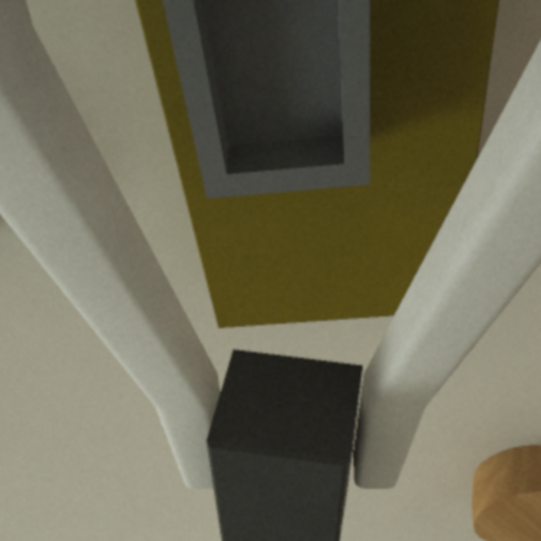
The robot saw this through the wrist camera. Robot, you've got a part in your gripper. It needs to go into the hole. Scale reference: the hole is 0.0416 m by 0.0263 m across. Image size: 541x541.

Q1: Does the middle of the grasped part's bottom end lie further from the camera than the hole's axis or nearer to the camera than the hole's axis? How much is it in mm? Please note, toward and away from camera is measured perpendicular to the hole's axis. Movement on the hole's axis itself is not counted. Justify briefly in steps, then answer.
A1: Leading end at (297, 423), hole at (274, 72)
Gap along the axis ≈ 54.0 mm
Pushed straight in, it lands at (296, 247)
Its miss has a component of 172.5 px further from the camera
Scale that way ≈ 4.16 px/mm
Offset = 172.5 / 4.16 = 41.5 mm
=> Further, 41.5 mm

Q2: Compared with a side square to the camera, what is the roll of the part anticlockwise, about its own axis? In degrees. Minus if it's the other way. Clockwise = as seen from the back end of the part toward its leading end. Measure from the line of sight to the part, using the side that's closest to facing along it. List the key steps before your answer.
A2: Across its leading end, its midline runs from (243, 416) to (351, 430)
Square to the camera, that would run from (243, 411) to (350, 434)
So it's rolled about 7° anticlockwise
=> 7

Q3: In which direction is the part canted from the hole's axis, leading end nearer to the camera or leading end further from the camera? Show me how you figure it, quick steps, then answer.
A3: Leading end at (297, 423)
20 mm back along its center line: (280, 501)
If it were straight, that would be at (297, 505)
The difference has a component of 2.3 px nearer to the camera
At about 2.65 px/mm, that's 2.3 / 2.65 = 0.9 mm
Its back end leans asin(0.9 / 20) = 3° that way, so its leading end points further from the camera
=> Further

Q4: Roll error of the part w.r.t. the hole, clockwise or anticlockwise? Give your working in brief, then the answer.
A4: Across its leading end, its midline runs from (243, 416) to (351, 430)
Matched to the hole, that would run from (244, 419) to (351, 427)
So it's rolled about 6° clockwise
=> Clockwise

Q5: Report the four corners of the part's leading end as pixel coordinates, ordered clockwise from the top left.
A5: (238, 349), (359, 364), (345, 483), (247, 470)

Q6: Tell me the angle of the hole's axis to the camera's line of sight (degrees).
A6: 28 degrees

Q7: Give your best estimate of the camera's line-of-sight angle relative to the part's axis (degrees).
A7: 51 degrees

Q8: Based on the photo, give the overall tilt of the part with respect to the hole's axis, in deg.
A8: 10 degrees
